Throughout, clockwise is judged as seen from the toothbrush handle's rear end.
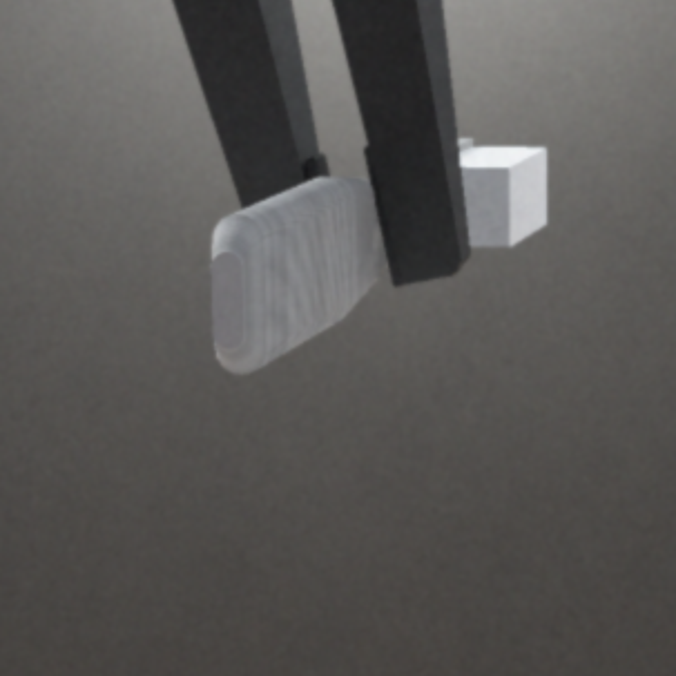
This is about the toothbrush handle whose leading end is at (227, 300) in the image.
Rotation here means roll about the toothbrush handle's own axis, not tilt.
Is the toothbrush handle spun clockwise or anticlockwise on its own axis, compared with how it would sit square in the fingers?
Anticlockwise
